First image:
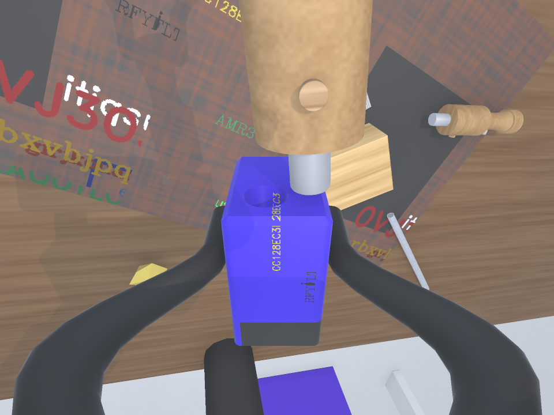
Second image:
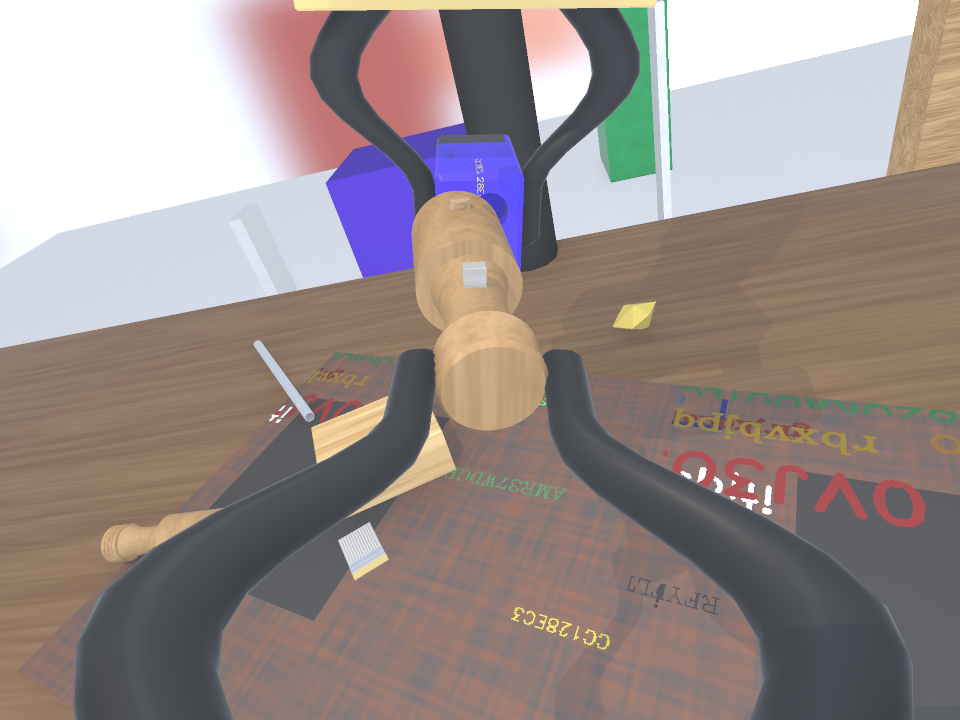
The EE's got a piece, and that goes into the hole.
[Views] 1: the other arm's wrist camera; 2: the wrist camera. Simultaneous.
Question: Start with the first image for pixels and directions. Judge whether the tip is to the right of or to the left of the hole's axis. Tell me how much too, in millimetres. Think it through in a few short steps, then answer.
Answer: Tip at [310, 185], hole at [265, 195]
Gap along the axis ≈ 2.7 mm
Pushed straight in, it lands at [309, 195]
Its miss has a component of 44.0 px to the right
Scale that way ≈ 4.15 px/mm
Offset = 44.0 / 4.15 = 10.6 mm
Answer: 10.6 mm right
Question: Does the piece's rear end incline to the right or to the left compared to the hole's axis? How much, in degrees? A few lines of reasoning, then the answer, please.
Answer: Tip at [310, 185]
30 mm back along its center line: [306, 44]
If it were straight, that would be at [319, 44]
The difference has a component of 12.9 px to the left
At about 5.36 px/mm, that's 12.9 / 5.36 = 2.4 mm
Its rear end leans asin(2.4 / 30) = 5° that way, so its tip points to the right
Answer: 5° left
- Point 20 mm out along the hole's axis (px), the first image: [263, 112]
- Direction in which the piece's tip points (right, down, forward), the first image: [0.08, 0.85, 0.53]
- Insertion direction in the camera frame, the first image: [0.00, 0.85, 0.53]
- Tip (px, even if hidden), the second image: [452, 216]
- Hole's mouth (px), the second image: [489, 211]
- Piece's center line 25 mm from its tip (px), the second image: [461, 254]
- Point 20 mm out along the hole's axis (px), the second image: [494, 240]
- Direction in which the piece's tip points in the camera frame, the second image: [-0.13, -0.58, 0.81]
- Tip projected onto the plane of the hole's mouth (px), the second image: [452, 213]
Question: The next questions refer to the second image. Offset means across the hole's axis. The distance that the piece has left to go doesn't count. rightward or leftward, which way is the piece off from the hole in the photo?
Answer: leftward
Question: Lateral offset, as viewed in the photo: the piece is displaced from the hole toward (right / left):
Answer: Left
